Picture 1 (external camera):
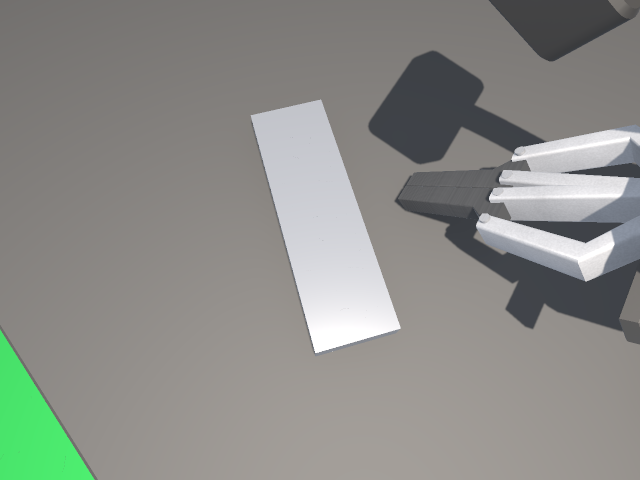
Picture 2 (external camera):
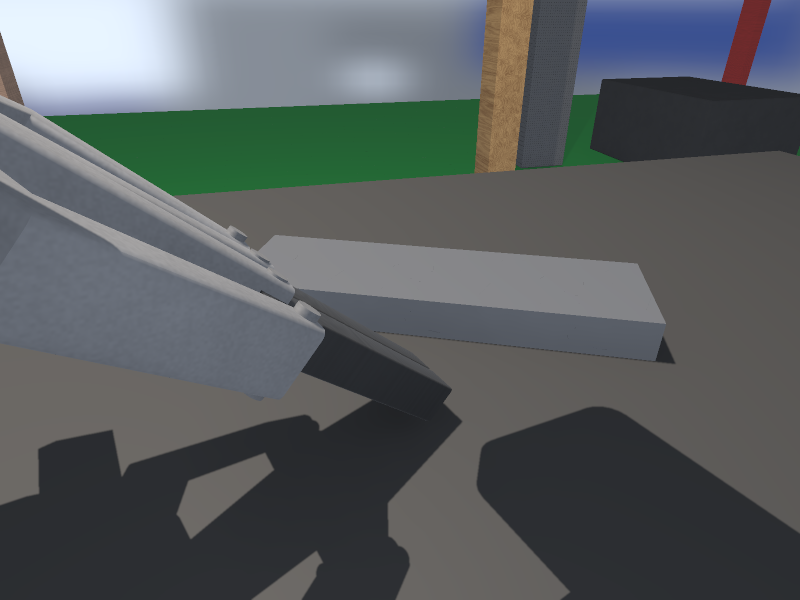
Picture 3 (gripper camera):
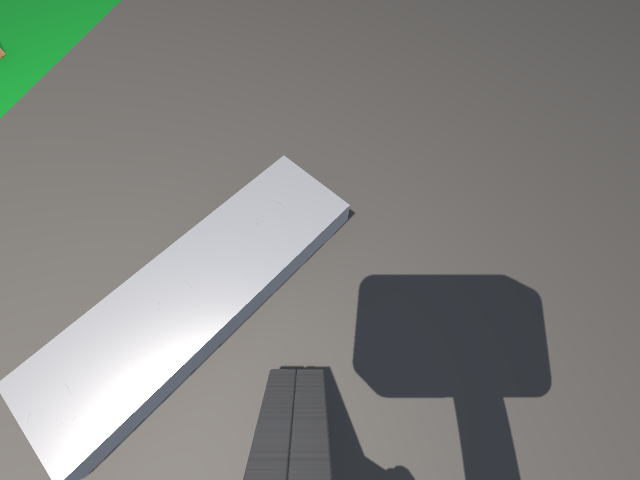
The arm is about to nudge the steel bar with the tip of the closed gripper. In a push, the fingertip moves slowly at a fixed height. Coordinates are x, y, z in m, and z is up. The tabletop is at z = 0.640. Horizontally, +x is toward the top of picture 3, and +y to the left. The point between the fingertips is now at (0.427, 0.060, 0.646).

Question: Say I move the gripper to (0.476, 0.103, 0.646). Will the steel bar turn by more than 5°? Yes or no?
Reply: Yes
